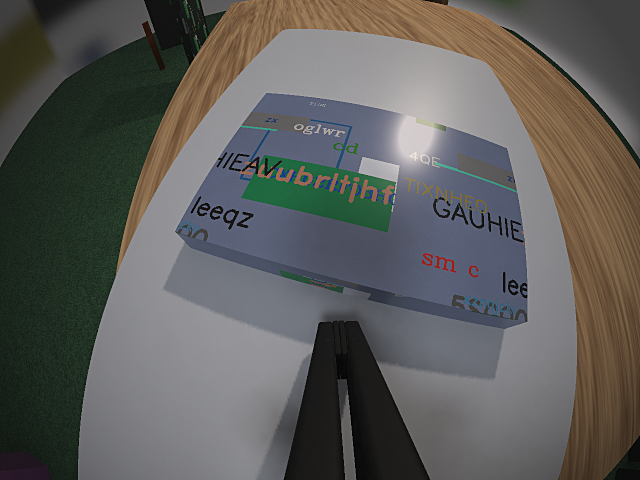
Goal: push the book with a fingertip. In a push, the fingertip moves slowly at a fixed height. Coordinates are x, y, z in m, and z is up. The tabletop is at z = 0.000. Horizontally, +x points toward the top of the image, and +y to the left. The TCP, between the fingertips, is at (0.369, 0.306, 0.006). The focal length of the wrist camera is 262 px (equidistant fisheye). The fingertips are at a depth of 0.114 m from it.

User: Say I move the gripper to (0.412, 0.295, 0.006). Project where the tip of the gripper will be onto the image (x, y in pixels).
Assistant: (357, 247)

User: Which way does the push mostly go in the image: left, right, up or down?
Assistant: up

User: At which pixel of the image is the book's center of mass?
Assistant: (374, 185)

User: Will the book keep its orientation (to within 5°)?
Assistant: Yes

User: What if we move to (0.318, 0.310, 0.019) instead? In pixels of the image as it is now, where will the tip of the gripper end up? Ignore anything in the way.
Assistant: (330, 450)

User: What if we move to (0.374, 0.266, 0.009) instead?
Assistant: (422, 317)

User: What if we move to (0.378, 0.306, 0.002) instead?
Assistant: (337, 315)

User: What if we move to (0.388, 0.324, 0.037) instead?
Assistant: (291, 272)
